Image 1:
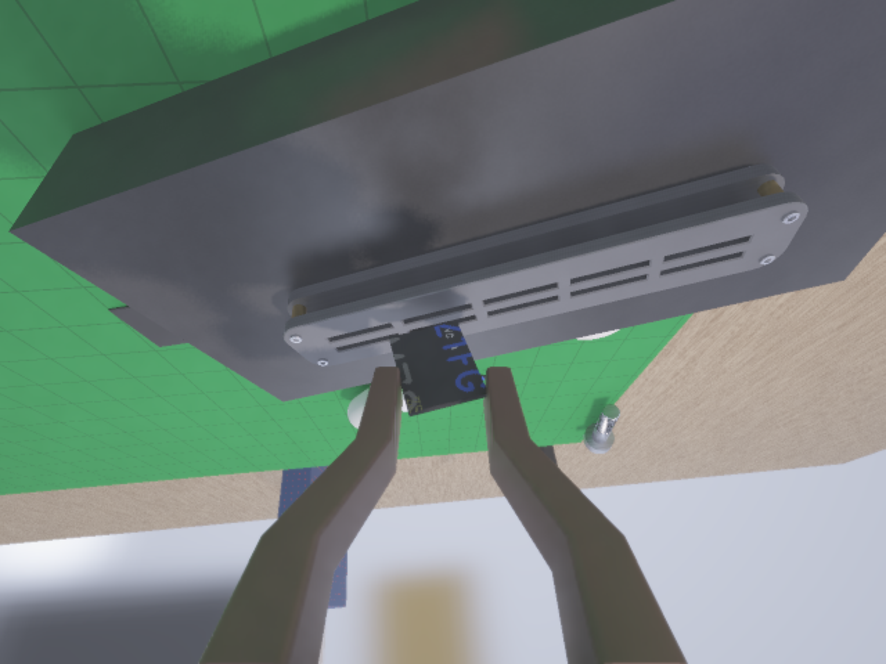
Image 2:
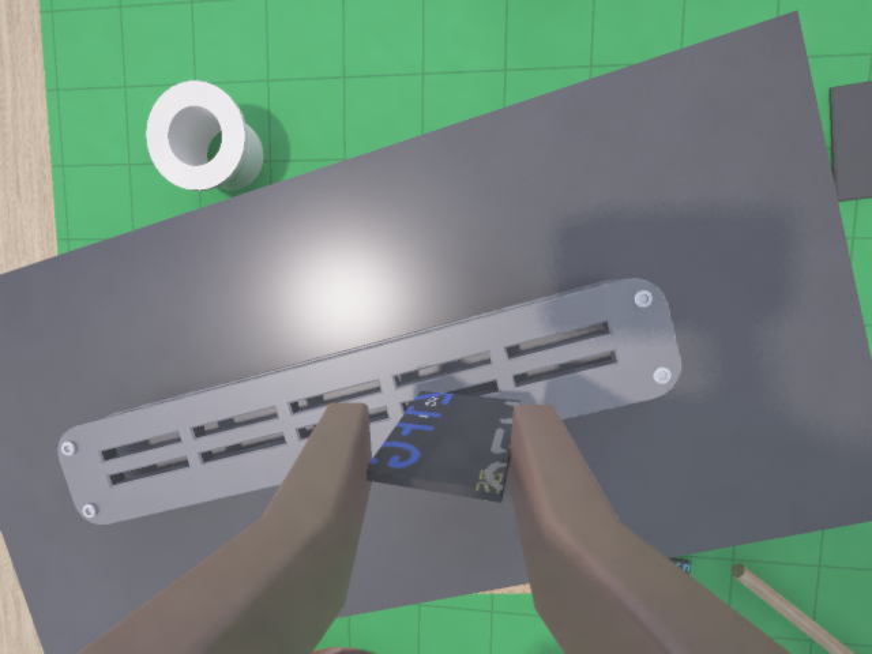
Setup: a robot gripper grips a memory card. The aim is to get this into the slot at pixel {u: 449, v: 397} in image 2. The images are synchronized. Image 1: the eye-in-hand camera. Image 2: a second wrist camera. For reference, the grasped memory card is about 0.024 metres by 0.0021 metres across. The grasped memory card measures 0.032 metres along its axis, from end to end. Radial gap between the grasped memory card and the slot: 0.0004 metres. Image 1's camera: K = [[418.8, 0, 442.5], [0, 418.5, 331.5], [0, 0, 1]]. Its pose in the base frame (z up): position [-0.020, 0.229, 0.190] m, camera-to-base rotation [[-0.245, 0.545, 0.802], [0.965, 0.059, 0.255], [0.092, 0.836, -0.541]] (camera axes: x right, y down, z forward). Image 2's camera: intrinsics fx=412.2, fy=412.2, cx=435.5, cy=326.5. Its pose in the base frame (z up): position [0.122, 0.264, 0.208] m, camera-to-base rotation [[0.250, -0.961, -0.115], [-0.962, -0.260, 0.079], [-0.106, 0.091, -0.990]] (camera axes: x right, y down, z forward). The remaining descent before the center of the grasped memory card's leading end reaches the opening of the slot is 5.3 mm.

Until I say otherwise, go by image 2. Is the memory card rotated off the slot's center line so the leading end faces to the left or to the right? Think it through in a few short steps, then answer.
Leading end at [469, 399]
30 mm back along its center line: [432, 479]
If it were straight, that would be at [464, 446]
The difference has a component of 32.1 px to the left
At about 5.93 px/mm, that's 32.1 / 5.93 = 5.4 mm
Its back end leans asin(5.4 / 30) = 10° that way, so its leading end points to the right
Final answer: Right
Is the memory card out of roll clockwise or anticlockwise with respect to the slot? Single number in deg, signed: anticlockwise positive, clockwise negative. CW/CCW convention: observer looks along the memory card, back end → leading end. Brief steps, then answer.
Across its leading end, its midline runs from [421, 394] to [520, 404]
Matched to the slot, that would run from [423, 406] to [518, 391]
So it's rolled about 16° clockwise
Final answer: -16
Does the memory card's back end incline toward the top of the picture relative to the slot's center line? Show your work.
Leading end at [469, 399]
30 mm back along its center line: [432, 479]
If it were straight, that would be at [464, 446]
The difference has a component of 36.5 px toward the bottom of the picture
At about 5.73 px/mm, that's 36.5 / 5.73 = 6.4 mm
Its back end leans asin(6.4 / 30) = 12° that way, so its leading end points toward the top of the picture
Final answer: No
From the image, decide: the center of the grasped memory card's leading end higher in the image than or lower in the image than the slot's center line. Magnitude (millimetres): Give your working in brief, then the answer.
Leading end at [469, 399], slot at [449, 397]
Gap along the axis ≈ 5.3 mm
Pushed straight in, it lands at [469, 393]
Its miss has a component of 5.1 px toward the top of the picture
Scale that way ≈ 3.9 px/mm
Offset = 5.1 / 3.9 = 1.3 mm
Final answer: Higher, 1.3 mm
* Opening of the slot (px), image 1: [436, 314]
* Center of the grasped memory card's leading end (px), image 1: [423, 330]
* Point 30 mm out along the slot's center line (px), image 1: [444, 394]
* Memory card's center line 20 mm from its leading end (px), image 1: [438, 374]
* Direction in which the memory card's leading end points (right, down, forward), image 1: [-0.27, -0.67, 0.69]
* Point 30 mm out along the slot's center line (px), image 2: [437, 441]
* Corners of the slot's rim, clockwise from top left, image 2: [401, 403], [496, 380], [499, 391], [404, 414]
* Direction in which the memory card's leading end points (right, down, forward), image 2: [0.28, -0.30, 0.91]
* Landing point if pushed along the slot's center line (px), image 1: [422, 318]
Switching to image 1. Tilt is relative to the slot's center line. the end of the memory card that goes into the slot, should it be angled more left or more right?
right
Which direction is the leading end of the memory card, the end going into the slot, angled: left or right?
left
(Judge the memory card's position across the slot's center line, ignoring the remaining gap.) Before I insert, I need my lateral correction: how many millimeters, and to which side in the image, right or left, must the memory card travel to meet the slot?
5.0 mm, right
